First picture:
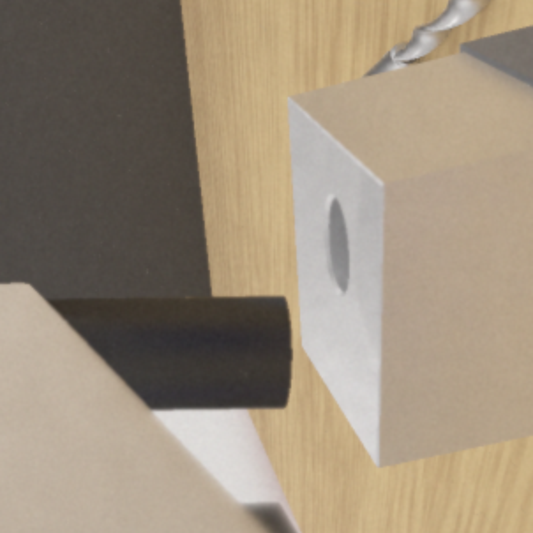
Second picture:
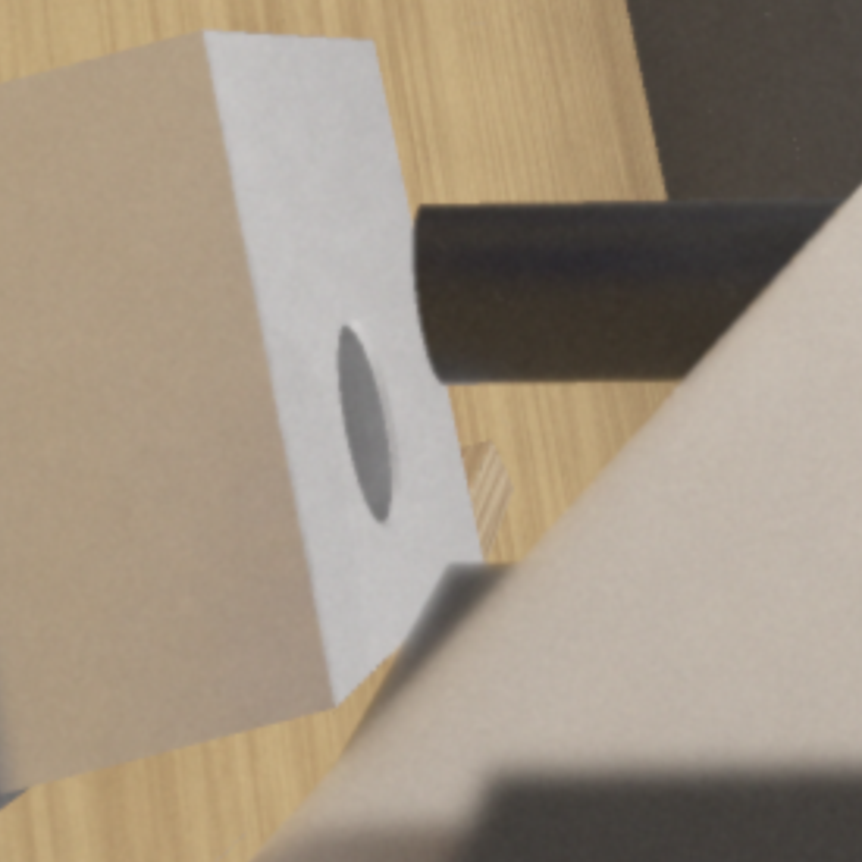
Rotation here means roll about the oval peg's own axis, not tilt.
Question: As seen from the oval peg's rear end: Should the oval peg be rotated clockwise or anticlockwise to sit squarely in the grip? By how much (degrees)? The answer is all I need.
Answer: 8° clockwise
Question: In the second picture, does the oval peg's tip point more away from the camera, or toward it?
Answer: Away
